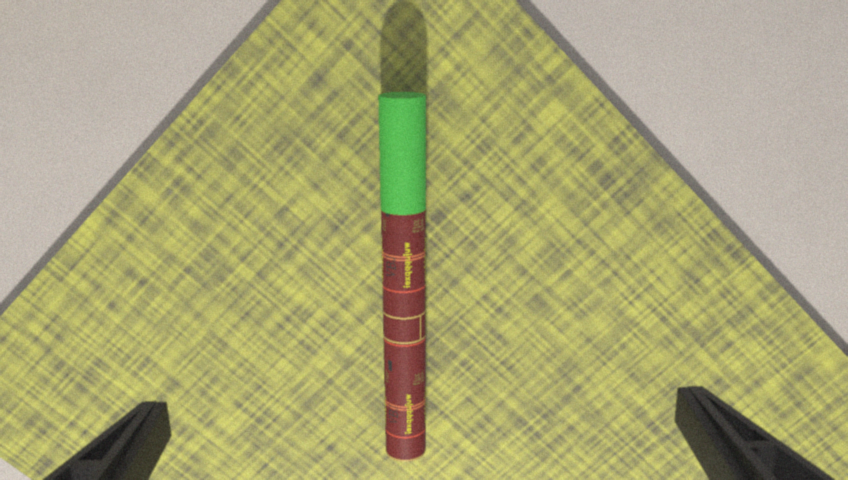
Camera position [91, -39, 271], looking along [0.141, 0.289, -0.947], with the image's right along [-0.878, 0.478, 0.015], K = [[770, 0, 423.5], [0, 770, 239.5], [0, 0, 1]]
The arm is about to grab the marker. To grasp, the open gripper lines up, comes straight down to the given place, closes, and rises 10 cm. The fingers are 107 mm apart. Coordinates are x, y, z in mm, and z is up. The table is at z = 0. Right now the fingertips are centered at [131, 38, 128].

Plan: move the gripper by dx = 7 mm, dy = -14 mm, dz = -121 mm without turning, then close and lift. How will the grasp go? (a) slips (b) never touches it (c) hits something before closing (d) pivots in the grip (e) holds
e

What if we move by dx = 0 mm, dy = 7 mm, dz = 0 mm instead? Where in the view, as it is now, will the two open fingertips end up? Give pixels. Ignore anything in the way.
[189, 444] and [688, 430]

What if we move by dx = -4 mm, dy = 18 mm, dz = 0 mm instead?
[230, 473] and [720, 459]

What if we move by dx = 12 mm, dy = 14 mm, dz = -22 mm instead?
[189, 434] and [624, 422]

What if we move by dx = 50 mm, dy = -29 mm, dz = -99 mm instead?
[83, 253] and [405, 244]
